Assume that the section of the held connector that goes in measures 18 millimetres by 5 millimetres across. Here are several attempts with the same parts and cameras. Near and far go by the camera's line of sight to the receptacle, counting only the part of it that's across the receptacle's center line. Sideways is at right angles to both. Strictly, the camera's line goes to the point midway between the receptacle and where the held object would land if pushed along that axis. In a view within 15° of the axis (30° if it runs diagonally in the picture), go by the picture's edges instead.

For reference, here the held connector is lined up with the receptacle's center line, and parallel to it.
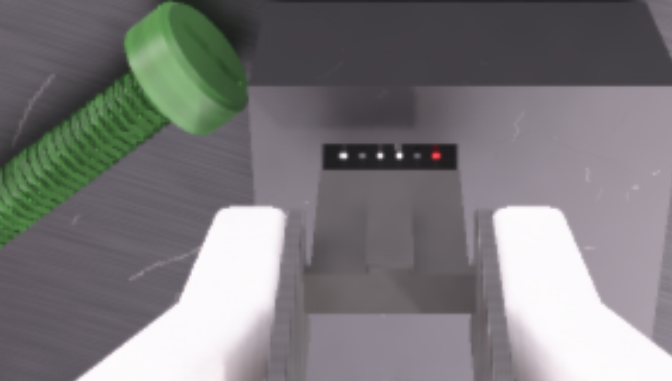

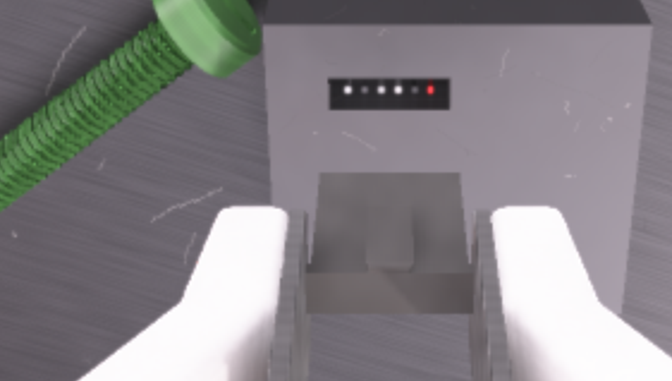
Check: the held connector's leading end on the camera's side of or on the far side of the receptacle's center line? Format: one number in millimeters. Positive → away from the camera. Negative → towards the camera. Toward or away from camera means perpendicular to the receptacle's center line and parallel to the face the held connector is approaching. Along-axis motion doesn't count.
0.0
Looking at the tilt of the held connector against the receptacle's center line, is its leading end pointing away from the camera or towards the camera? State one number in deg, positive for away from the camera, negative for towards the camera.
0.0
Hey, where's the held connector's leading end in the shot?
(389, 187)
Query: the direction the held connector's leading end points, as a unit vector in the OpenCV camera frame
[0.00, -0.48, 0.88]
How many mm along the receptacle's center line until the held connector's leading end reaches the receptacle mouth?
27.9 mm

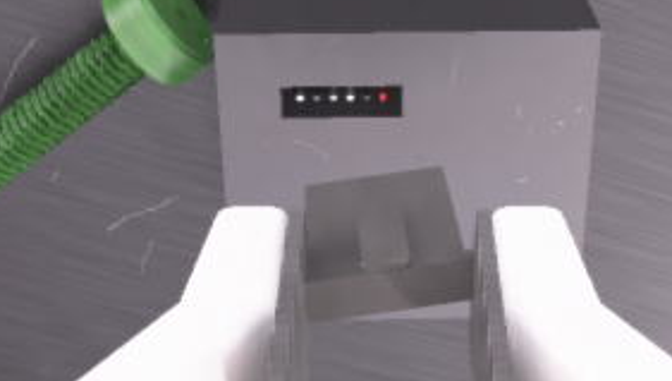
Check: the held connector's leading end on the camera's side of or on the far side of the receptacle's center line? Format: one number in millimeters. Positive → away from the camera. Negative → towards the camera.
-0.7
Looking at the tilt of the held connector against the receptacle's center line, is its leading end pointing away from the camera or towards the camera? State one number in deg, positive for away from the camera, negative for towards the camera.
2.0
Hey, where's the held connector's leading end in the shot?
(375, 191)
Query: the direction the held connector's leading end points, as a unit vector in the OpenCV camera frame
[-0.08, -0.45, 0.89]
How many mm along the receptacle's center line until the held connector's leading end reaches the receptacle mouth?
27.8 mm

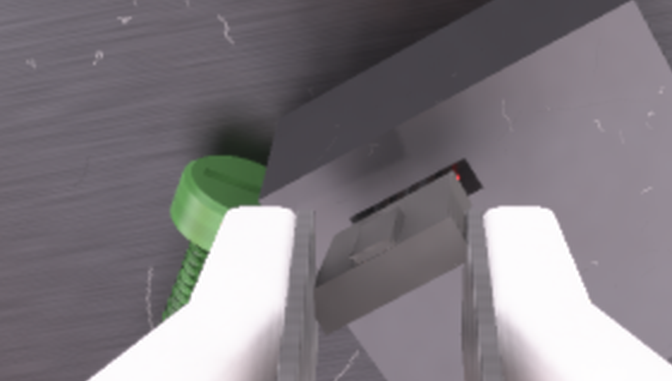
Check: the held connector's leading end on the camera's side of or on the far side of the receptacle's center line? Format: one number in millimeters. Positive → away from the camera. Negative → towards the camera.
-0.9
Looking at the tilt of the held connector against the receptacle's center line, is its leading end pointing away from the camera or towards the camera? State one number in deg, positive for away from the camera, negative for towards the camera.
12.3
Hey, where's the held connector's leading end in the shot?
(402, 218)
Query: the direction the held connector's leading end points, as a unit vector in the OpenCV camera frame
[0.08, -0.22, 0.97]
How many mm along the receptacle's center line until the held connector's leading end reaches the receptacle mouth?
6.2 mm

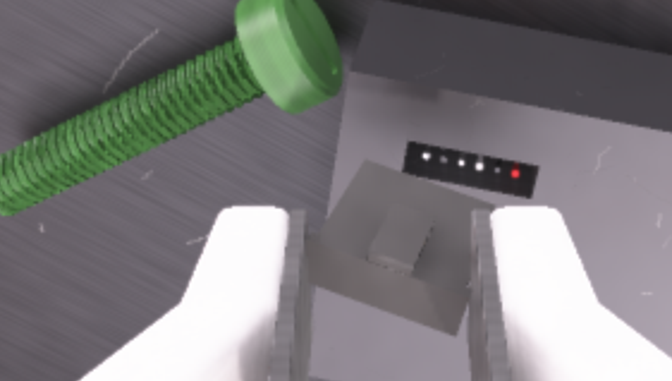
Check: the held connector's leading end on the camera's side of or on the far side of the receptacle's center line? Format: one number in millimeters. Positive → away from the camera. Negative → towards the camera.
-0.2
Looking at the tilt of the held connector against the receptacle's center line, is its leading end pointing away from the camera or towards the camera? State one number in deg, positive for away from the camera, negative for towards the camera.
2.0
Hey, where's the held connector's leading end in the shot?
(425, 197)
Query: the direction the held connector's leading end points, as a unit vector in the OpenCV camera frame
[0.24, -0.40, 0.89]
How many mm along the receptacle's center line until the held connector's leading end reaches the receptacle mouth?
9.7 mm

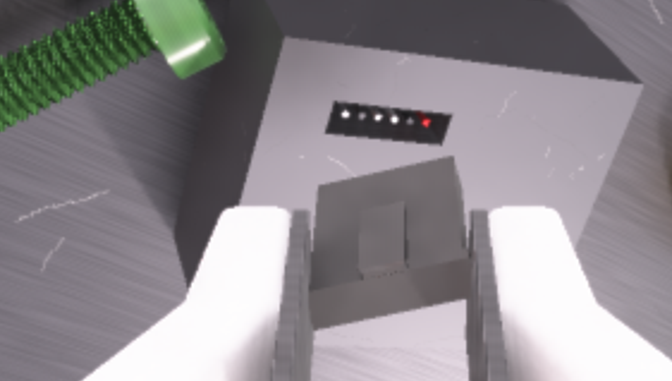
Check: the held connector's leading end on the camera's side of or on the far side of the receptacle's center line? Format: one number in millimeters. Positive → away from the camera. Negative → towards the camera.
-2.6
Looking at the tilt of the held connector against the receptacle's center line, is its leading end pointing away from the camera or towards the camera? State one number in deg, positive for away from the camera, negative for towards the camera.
10.7
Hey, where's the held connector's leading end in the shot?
(390, 185)
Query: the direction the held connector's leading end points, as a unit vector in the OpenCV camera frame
[0.00, -0.50, 0.87]
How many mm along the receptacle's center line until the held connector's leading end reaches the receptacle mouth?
15.5 mm

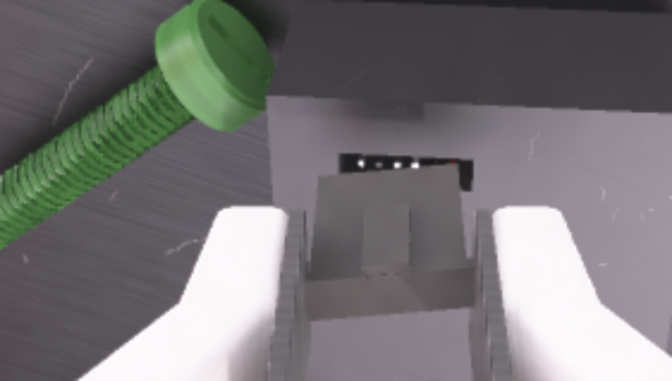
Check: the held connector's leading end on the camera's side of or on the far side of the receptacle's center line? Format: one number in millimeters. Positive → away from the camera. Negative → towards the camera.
-2.3
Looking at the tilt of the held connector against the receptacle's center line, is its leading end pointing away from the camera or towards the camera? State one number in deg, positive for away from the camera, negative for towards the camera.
4.8
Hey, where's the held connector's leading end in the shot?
(389, 185)
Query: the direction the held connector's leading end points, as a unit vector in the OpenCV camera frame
[0.00, -0.50, 0.87]
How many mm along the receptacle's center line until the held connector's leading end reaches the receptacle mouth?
6.7 mm

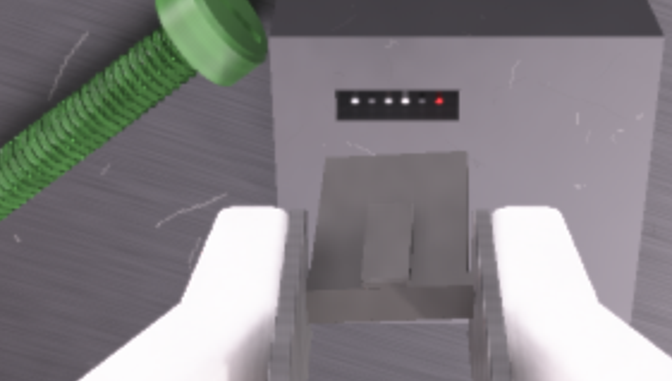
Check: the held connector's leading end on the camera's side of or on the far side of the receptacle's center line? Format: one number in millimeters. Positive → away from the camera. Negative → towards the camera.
-4.4
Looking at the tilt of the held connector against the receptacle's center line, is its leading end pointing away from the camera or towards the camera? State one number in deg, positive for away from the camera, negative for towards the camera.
-10.3
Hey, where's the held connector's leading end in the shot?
(397, 167)
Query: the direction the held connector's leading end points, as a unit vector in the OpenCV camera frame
[0.05, -0.64, 0.76]
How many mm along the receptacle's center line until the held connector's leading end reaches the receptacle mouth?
25.5 mm
